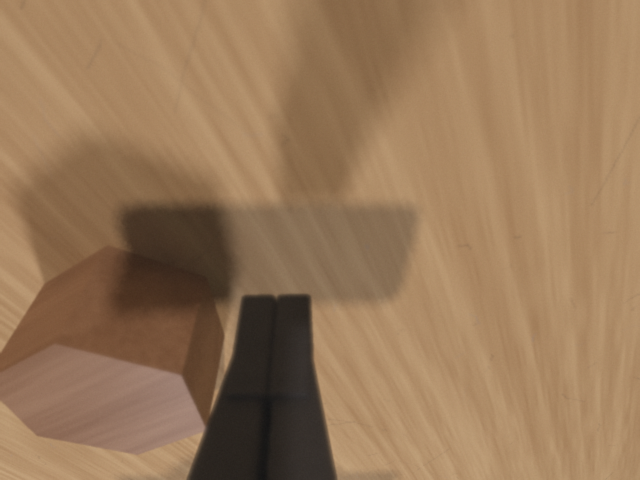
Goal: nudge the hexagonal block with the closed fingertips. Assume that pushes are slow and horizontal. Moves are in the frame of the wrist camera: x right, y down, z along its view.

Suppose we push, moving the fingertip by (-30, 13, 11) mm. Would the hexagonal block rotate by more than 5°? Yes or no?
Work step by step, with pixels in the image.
The push goes from (279, 323) to (162, 367).
In the image, it goes mostly left.
The center of mass is at (123, 354). Projected to the push's height, it's at (112, 384).
The push's line passes through the center of mass.
Pushing left, through the center of mass, slides it with almost no turn.
Answer: No

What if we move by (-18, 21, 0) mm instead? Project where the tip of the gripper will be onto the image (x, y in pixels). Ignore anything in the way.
(199, 415)

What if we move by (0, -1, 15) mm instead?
(284, 307)

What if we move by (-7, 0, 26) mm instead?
(264, 306)
